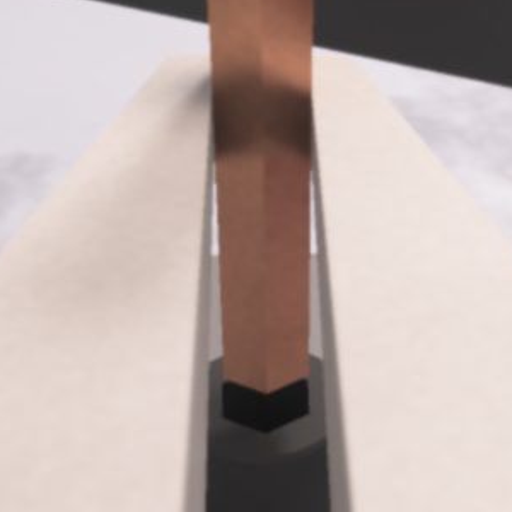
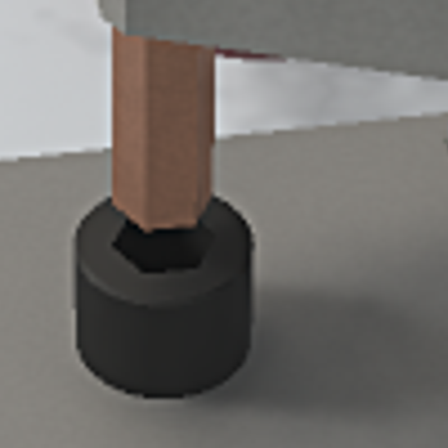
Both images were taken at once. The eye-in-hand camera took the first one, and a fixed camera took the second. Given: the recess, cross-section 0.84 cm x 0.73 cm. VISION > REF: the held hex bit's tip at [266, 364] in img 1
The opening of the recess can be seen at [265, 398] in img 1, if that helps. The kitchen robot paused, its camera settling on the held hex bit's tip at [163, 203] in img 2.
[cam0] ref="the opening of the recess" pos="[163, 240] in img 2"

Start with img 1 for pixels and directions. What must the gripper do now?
It's lined up and straight, so guide it straight in.

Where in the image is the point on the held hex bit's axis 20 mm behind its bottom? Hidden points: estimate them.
[263, 165]

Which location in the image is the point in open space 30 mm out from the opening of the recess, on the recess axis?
[260, 93]

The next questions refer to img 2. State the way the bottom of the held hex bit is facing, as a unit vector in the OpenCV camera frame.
[0.00, 0.78, 0.62]

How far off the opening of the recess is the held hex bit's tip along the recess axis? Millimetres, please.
3.8 mm

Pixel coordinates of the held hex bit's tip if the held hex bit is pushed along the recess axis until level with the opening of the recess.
[162, 239]

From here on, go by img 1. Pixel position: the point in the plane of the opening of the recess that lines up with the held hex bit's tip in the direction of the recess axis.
[266, 398]
